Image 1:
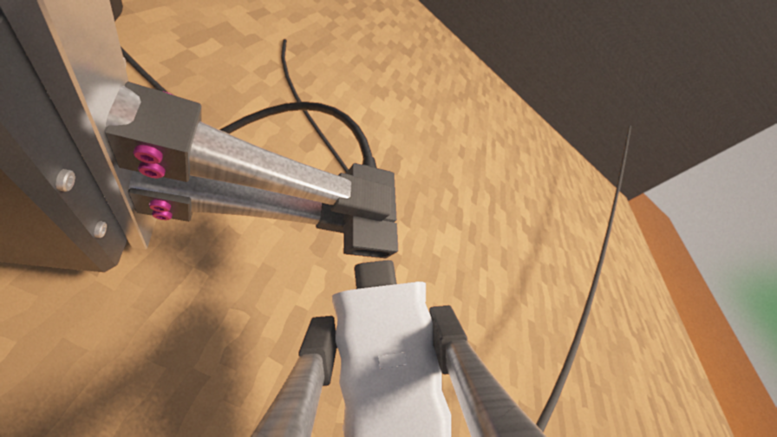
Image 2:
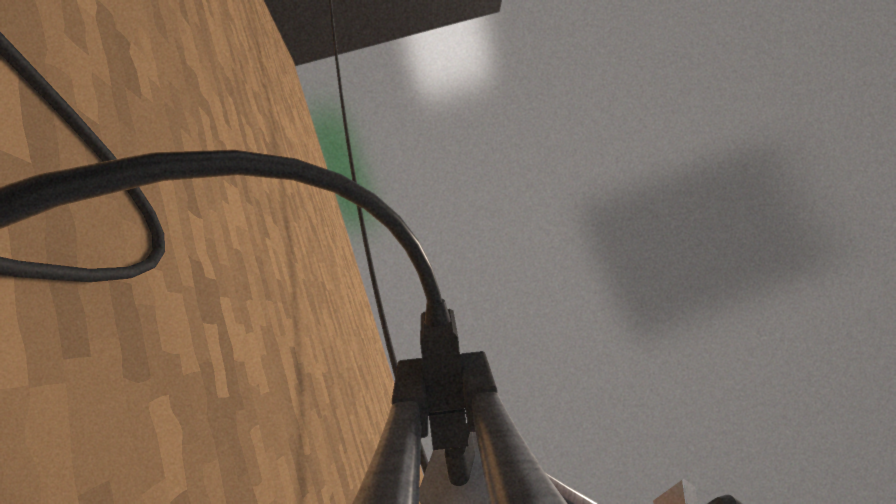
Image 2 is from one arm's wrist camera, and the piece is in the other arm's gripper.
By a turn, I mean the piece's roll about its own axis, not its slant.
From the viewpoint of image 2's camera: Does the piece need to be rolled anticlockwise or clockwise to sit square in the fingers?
clockwise

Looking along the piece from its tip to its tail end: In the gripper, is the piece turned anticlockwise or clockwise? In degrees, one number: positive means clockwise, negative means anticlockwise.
-9

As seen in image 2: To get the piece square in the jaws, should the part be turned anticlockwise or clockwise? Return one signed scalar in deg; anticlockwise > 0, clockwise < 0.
-9

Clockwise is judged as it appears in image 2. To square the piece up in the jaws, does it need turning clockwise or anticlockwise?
clockwise
